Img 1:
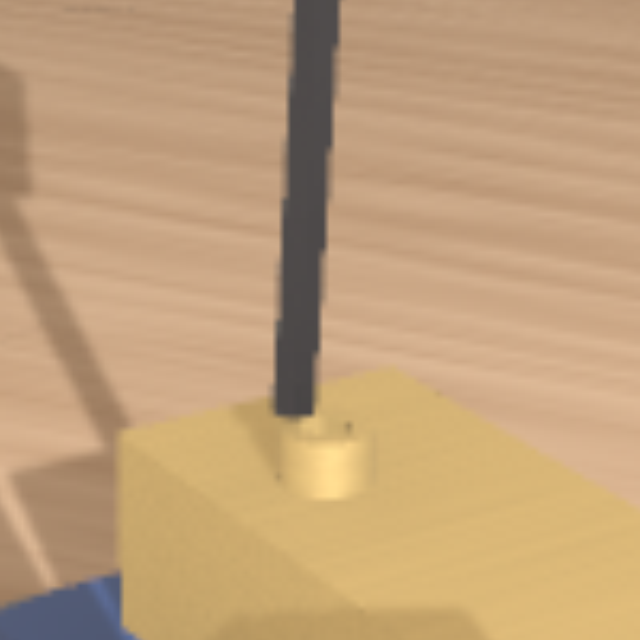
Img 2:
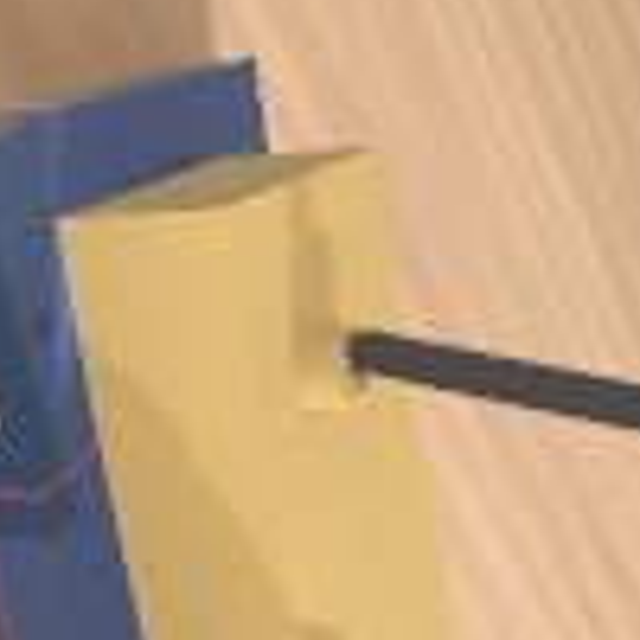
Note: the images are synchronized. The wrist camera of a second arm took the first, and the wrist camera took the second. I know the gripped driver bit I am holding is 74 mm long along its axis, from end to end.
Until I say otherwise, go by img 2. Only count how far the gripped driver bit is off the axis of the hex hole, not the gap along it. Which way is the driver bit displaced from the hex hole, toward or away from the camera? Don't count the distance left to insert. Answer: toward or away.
toward
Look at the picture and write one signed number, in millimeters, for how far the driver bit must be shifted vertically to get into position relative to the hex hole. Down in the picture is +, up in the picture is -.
+1.6 mm
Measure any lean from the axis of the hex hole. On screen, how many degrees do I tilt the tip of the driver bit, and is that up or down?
11°, down
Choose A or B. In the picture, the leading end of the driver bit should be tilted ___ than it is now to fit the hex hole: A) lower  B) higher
A
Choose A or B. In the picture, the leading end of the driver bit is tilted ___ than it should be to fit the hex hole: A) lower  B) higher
B
